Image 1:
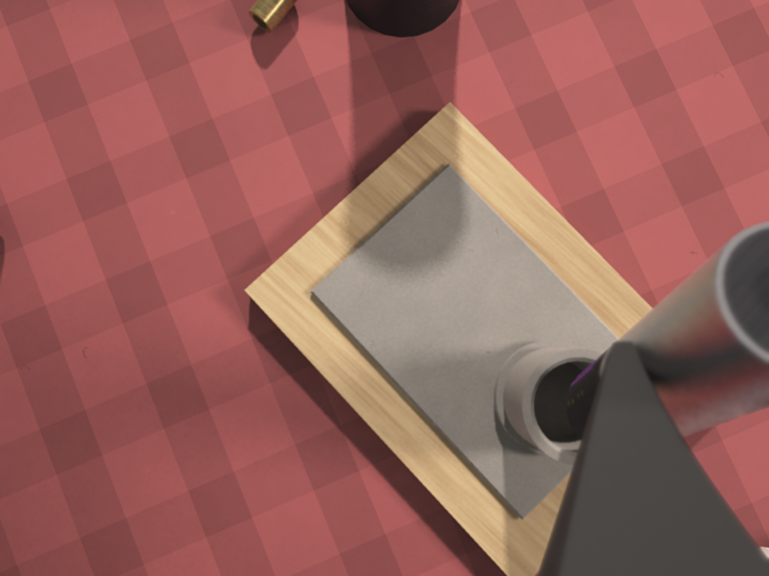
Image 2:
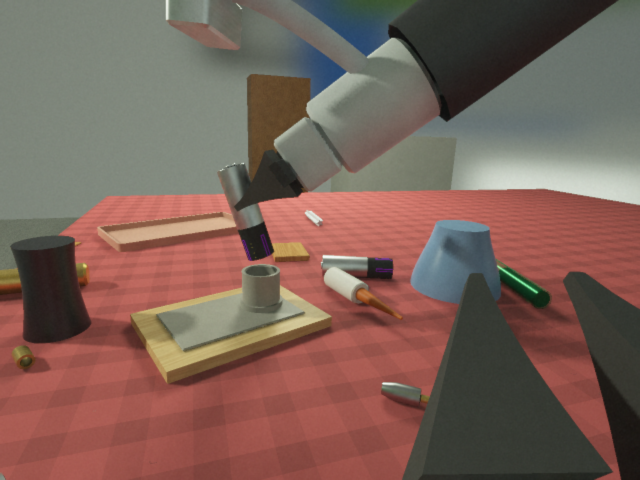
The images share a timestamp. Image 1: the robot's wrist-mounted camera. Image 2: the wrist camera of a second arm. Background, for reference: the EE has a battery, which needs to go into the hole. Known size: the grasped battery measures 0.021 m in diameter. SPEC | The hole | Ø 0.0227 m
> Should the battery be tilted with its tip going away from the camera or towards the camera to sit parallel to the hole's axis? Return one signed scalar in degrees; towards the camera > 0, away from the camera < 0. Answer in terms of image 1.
7
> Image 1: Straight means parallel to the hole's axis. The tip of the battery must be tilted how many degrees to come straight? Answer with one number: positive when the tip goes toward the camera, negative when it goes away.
+7°
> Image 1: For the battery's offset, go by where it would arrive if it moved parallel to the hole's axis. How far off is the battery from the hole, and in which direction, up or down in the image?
2 mm up
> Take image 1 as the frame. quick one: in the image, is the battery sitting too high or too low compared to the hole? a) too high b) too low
a
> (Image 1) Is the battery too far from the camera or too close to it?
Too far from the camera, by 3 mm.
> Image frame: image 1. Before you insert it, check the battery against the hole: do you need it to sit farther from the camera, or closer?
Closer
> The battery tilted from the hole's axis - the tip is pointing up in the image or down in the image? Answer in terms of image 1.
Down
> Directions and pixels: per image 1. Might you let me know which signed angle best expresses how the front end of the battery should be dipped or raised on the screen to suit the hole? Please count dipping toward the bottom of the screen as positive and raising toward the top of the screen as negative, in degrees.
-17°
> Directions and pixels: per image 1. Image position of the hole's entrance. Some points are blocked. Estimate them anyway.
[580, 406]
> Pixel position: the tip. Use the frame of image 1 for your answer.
[611, 410]
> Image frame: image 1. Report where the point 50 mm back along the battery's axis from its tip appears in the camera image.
[721, 344]
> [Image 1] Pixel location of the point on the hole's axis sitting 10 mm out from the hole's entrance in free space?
[594, 411]
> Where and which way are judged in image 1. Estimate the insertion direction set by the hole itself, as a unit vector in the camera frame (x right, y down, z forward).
[0.00, 0.09, 1.00]
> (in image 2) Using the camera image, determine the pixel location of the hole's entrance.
[261, 270]
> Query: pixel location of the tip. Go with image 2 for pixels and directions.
[261, 255]
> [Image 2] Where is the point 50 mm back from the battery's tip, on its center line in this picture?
[239, 193]
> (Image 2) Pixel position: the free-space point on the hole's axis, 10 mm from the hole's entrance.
[260, 257]
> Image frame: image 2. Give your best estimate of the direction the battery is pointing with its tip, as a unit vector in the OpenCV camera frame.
[0.28, 0.93, 0.25]
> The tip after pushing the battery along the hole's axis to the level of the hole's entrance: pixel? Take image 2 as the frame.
[261, 268]
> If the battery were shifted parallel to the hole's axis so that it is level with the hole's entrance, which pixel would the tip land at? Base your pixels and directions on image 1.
[595, 405]
